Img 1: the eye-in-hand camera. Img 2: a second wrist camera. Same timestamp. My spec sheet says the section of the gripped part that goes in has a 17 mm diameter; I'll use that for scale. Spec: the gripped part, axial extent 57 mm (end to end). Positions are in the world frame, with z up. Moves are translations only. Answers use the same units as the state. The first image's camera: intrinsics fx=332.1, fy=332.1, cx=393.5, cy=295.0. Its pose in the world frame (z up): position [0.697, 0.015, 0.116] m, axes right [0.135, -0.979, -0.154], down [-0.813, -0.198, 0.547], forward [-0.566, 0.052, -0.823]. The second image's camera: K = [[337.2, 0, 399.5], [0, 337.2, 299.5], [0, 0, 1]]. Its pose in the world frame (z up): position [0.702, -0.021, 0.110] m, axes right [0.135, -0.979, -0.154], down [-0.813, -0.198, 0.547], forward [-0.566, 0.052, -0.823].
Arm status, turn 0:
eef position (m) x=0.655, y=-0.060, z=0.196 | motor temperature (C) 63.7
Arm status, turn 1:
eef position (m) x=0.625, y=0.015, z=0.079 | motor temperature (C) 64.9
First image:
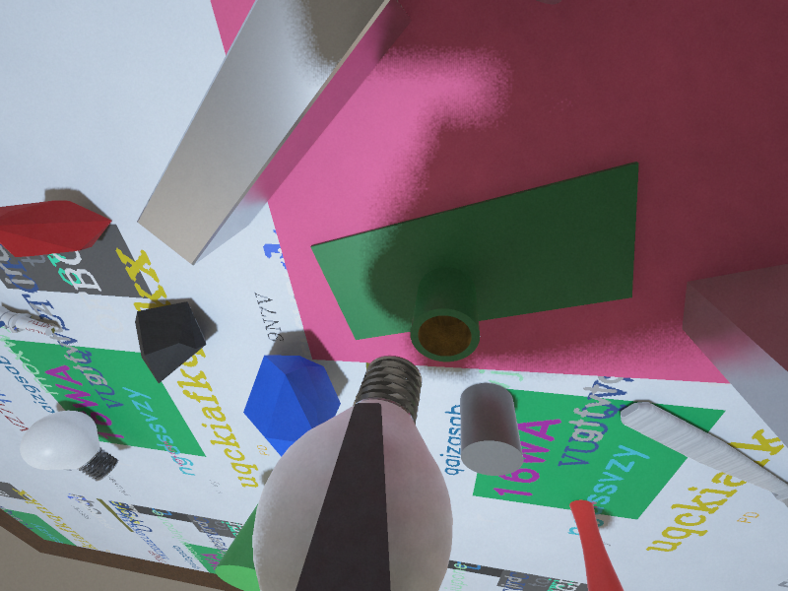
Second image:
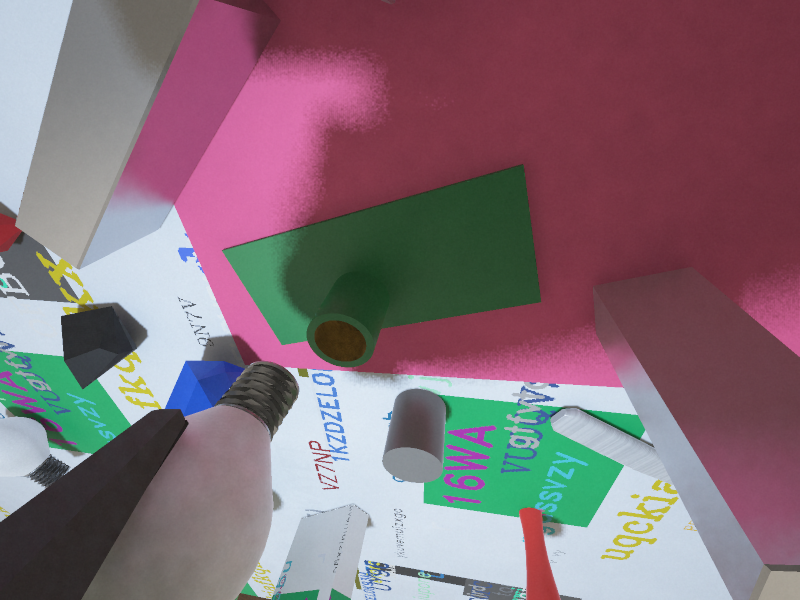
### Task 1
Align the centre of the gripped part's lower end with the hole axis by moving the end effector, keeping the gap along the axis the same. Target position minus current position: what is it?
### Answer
x=0.002, y=-0.014, z=0.000

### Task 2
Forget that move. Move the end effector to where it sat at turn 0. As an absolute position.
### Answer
x=0.655, y=-0.060, z=0.196
